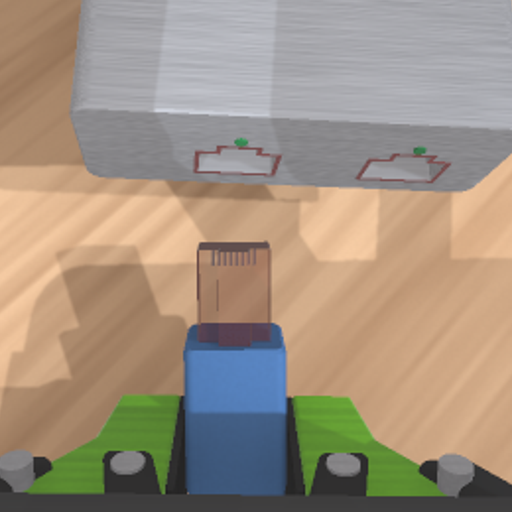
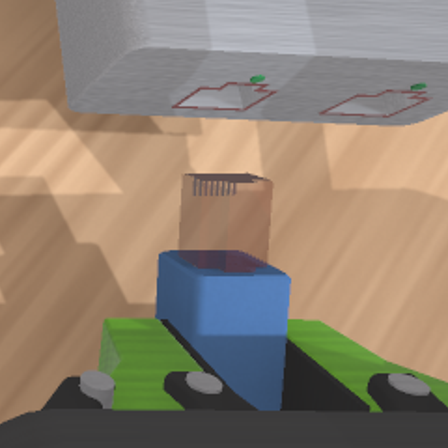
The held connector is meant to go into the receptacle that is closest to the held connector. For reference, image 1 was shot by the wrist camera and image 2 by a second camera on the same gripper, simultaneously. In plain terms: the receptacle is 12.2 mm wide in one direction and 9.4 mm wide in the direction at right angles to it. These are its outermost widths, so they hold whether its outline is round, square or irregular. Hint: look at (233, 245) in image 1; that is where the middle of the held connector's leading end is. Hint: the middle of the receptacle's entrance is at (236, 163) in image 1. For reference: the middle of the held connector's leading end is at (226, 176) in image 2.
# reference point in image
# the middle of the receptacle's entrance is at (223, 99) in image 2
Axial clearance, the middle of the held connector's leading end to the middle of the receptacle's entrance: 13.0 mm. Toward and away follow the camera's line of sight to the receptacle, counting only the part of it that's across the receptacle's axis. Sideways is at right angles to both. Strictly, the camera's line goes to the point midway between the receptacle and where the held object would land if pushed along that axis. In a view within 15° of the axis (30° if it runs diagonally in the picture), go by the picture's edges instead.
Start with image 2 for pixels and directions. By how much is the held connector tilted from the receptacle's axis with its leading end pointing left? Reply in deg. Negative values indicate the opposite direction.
-13

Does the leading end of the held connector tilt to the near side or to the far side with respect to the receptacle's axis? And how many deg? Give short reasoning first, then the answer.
If it were straight, the held connector would be seen about 75° from end-on
It's seen about 100° from end-on
Its tail end leans 100 - 75 = 25° to the far side, so its leading end points to the near side
Final answer: Near side, 25 degrees

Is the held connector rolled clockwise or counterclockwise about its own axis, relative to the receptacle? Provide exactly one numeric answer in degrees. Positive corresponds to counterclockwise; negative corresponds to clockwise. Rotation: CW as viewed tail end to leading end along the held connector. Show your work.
Across its leading end, its midline runs from (192, 177) to (260, 176)
Matched to the receptacle, that would run from (194, 177) to (258, 175)
So it's rolled about 5° counterclockwise
Final answer: 5

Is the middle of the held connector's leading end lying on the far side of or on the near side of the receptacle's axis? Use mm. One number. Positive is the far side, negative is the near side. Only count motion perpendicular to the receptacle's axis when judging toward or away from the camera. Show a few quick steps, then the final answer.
Image 2: leading end at (226, 176), receptacle at (223, 99)
Image 1: leading end at (233, 245), receptacle at (236, 163)
Let g be the gap along the axis, d the offset away from image 2's camera, and s the offset to the right in image 2
s ≈ -1.9 mm
In image 2 it looks 13.0 mm out along the axis: 0.94 g + 0.35 d = 13.0
In image 1 it looks -0.3 mm across the axis (right is positive): 0.53 d + 0.85 s = -0.3
Solving: g = 12.9 mm, d = 2.5 mm
Final answer: 2.5
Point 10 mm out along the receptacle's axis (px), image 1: (235, 221)
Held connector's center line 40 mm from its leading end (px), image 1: (236, 479)
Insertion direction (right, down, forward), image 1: [0.01, -0.93, 0.35]
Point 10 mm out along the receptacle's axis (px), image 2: (235, 154)
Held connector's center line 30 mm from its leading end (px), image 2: (215, 344)
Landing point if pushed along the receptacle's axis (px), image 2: (212, 106)
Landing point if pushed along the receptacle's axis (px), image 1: (234, 171)
